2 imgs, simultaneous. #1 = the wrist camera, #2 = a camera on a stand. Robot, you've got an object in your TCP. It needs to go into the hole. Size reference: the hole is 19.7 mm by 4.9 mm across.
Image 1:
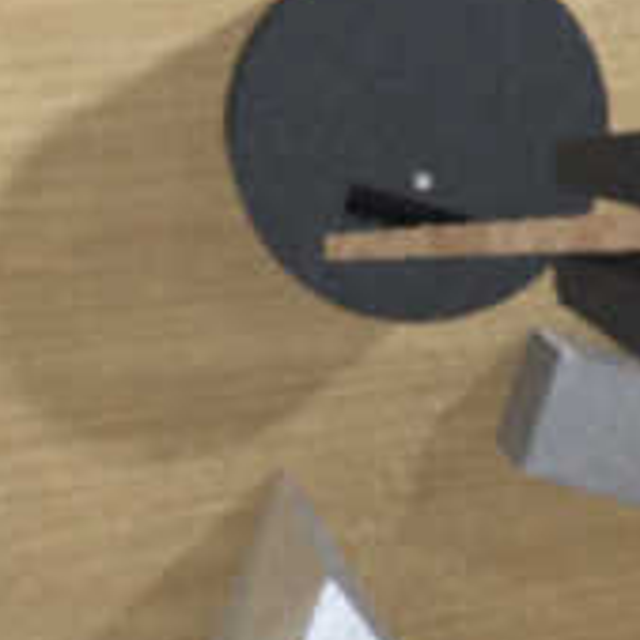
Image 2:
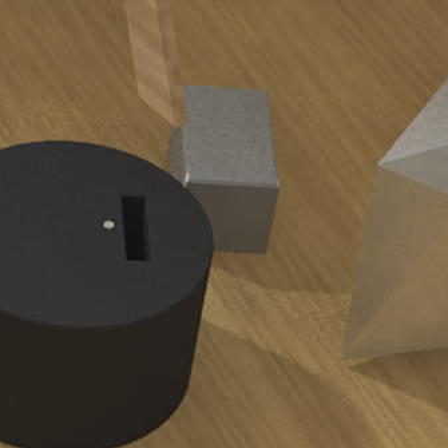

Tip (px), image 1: (391, 242)
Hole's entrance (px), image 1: (410, 217)
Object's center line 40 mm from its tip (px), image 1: (570, 232)
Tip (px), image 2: (163, 110)
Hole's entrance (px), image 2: (136, 227)
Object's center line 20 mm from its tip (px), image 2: (148, 12)
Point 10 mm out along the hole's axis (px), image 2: (142, 189)
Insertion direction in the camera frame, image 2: [-0.07, 0.71, 0.70]
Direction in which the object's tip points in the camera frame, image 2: [0.17, 0.84, 0.51]
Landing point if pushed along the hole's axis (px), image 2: (140, 254)
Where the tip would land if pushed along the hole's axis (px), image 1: (356, 205)
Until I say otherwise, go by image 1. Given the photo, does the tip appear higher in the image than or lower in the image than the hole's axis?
Higher
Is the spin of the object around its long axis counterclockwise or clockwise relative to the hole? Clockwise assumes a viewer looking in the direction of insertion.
Counterclockwise
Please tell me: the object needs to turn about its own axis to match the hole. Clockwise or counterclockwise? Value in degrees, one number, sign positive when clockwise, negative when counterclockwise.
19.1
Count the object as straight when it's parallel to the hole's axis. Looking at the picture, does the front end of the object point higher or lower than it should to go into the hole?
lower
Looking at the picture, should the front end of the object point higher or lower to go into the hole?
higher
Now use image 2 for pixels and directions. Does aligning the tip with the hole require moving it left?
Yes
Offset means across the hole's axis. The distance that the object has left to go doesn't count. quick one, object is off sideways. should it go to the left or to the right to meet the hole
to the left
